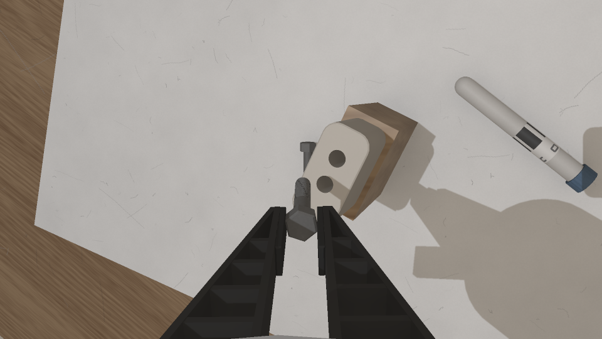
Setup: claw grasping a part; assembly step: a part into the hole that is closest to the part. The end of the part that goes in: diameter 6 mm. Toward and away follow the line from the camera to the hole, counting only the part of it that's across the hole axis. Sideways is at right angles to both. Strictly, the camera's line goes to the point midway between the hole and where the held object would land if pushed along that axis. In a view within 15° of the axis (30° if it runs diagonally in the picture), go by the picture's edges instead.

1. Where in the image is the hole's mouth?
(324, 184)
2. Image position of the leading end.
(302, 184)
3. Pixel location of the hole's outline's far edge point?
(317, 188)
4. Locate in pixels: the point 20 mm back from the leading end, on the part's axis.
(302, 203)
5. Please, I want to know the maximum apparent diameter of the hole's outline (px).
18
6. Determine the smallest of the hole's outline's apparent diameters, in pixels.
16
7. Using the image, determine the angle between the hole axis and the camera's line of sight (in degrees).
20.4
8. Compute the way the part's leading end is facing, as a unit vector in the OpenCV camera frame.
[0.02, -0.30, 0.95]
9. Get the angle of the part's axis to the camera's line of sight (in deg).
19.8
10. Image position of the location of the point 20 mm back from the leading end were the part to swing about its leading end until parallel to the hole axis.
(283, 194)
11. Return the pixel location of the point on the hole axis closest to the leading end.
(307, 194)
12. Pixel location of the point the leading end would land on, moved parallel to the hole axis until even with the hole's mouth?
(320, 175)
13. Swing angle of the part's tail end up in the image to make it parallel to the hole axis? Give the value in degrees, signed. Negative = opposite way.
17.6
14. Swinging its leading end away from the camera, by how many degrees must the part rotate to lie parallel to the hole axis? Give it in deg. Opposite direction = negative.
-12.3
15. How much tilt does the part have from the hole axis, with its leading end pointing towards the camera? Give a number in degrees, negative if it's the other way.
-12.3
